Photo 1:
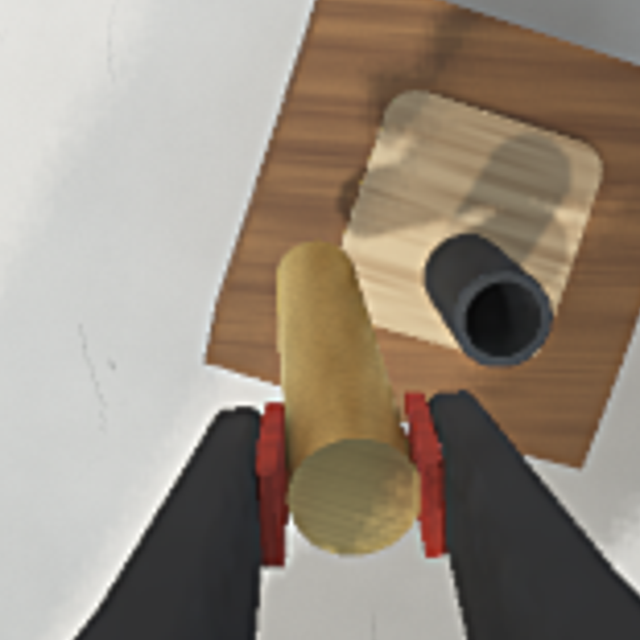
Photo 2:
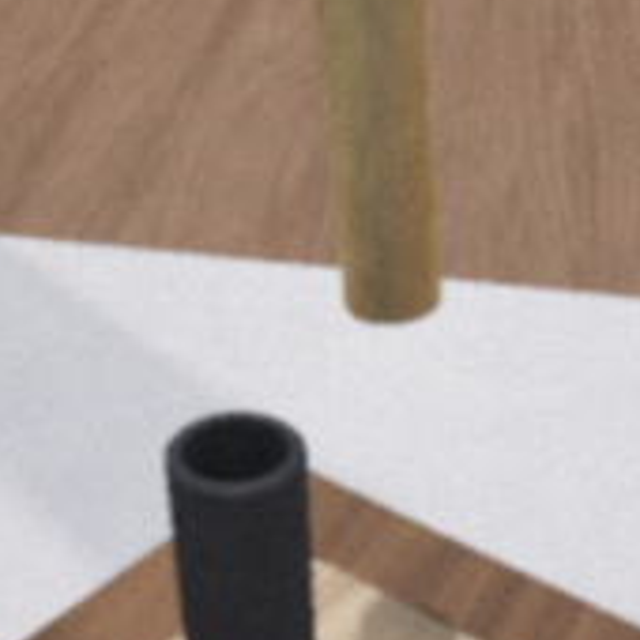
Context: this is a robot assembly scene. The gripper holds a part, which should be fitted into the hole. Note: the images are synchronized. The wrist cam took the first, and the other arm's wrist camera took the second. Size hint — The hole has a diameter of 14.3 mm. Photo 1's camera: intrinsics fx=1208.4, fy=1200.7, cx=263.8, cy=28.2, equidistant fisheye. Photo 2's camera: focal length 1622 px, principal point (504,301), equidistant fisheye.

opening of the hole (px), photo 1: (503,319)
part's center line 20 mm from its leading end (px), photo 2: (382,171)
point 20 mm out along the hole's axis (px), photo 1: (526,346)
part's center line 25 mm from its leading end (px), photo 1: (324,322)
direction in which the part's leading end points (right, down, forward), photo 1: [0.00, -0.06, 1.00]
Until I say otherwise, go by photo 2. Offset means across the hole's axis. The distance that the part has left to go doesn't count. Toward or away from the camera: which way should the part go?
Toward the camera
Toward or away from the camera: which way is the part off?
Away from the camera
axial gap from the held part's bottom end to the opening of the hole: 5.0 mm
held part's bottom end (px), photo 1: (316,279)
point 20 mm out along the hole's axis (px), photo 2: (225,315)
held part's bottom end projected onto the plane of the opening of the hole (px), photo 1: (315,274)
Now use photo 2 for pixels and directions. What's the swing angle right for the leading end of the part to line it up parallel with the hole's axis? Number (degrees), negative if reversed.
-4
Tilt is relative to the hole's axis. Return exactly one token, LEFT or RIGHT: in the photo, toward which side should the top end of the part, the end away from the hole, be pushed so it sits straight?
RIGHT
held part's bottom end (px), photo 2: (393,300)
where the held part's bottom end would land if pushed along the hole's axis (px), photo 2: (393,331)
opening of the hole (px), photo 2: (235,449)
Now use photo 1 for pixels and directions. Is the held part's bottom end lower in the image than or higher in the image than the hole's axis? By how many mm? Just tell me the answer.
9.0 mm higher
